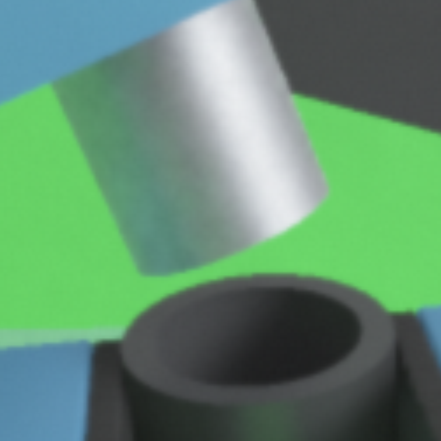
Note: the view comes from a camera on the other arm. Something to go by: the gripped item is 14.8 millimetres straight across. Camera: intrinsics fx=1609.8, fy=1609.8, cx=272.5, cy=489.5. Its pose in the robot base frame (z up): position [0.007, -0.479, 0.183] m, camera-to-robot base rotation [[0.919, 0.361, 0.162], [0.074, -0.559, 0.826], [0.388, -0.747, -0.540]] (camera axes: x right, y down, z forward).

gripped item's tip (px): (232, 228)
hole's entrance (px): (257, 334)
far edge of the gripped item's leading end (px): (236, 203)
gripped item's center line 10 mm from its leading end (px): (175, 97)
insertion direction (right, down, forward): [0.07, 0.83, 0.56]
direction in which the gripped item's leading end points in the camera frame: [0.39, 0.85, 0.37]
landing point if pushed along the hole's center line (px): (240, 322)
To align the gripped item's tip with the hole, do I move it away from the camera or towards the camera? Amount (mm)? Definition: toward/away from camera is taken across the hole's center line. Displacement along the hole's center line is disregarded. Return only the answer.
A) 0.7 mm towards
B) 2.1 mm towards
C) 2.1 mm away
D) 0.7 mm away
B
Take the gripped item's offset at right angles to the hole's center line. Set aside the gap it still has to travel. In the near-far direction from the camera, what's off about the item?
It's too far from the camera.
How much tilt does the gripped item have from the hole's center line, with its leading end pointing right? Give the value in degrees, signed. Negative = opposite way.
18
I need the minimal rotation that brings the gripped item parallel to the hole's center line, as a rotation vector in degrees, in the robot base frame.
[7, 20, 4]
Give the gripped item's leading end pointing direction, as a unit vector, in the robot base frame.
[0.72, -0.14, -0.68]
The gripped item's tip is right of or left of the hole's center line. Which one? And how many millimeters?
1.1 mm left
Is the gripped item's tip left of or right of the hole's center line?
left
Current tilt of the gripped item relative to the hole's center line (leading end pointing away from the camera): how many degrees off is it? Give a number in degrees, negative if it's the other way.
-11
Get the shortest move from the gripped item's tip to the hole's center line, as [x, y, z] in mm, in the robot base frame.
[1.2, -1.9, 0.6]
